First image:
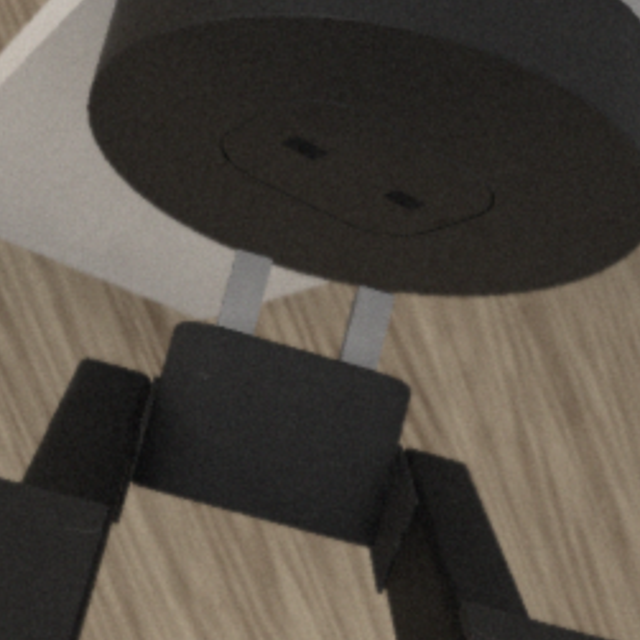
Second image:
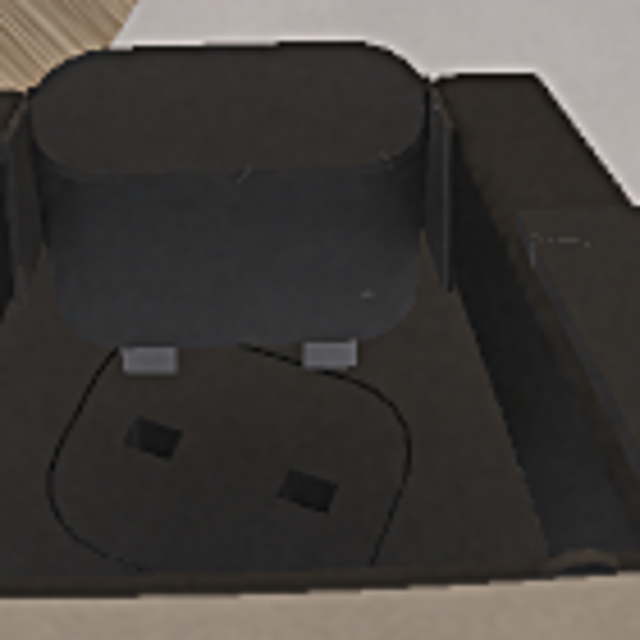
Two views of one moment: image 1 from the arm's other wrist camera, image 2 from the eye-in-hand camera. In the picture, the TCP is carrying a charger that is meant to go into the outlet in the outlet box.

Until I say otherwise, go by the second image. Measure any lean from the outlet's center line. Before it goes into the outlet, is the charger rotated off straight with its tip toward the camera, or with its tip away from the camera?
It's rotated with its tip toward the camera.
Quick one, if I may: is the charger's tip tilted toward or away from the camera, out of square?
Toward
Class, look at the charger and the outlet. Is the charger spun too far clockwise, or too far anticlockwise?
anticlockwise
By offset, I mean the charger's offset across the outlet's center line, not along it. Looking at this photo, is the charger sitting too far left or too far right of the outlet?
It's sitting too far right.
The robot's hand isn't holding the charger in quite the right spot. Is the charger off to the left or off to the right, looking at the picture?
It's off to the right.
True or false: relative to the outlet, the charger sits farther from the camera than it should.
True
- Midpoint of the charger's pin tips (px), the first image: [315, 272]
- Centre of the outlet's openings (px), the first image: [356, 175]
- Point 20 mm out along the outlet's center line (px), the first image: [332, 282]
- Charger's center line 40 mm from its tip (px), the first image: [256, 496]
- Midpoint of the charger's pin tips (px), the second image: [240, 360]
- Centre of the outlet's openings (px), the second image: [229, 464]
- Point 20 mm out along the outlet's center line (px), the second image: [220, 388]
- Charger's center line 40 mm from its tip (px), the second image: [229, 128]
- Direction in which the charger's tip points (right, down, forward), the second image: [0.01, 0.73, 0.68]
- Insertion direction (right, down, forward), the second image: [0.03, 0.65, 0.76]
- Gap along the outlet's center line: 0.0169 m
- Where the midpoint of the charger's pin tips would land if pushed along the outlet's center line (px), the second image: [246, 425]
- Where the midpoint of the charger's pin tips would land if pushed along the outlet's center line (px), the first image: [335, 184]
